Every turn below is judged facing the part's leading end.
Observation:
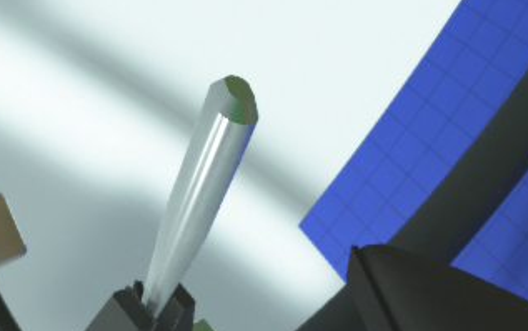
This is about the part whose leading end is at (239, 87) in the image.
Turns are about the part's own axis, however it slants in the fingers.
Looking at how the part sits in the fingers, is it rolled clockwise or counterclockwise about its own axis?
clockwise
